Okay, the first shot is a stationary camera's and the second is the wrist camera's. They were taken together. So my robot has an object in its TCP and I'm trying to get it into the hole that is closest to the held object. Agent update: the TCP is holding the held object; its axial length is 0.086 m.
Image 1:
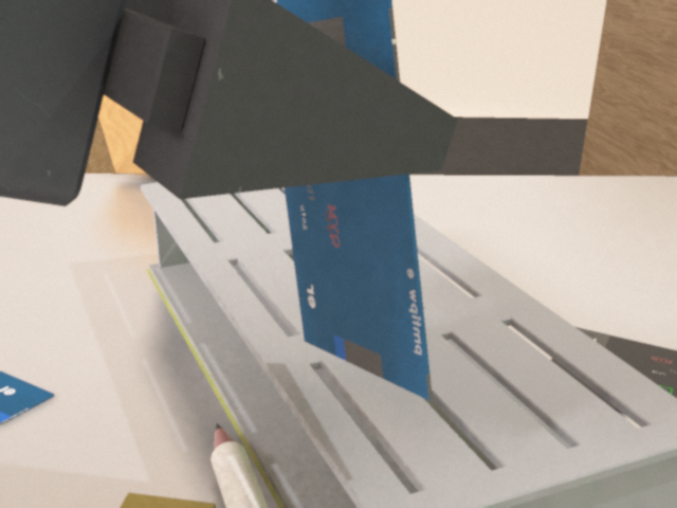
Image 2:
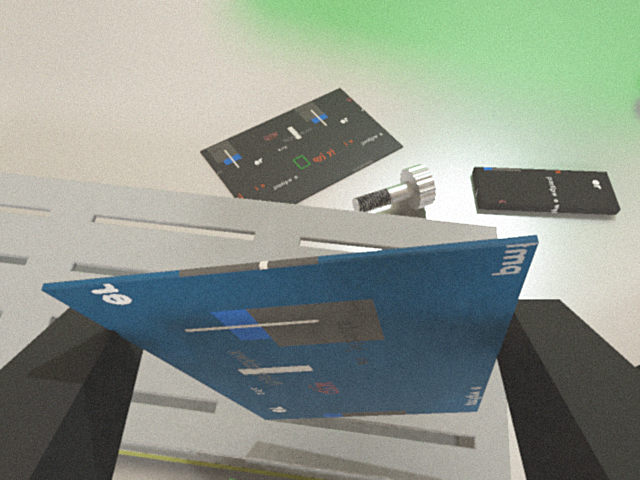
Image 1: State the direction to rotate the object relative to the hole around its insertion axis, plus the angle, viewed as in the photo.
clockwise, 7.4°
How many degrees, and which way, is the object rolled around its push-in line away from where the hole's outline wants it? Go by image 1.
7.4° counterclockwise.
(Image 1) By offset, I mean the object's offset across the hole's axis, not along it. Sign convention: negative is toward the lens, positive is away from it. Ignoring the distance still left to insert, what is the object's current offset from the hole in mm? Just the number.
2.6
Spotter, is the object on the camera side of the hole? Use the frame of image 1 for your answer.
No
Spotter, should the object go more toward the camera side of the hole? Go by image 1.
Yes
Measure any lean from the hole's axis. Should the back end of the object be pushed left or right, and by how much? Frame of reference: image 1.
Right, 5.8°
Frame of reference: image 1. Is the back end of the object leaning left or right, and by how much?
Left, 5.8°
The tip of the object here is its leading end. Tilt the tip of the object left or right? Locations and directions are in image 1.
Left
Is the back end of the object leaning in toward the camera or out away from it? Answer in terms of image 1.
away
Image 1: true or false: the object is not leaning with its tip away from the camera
true
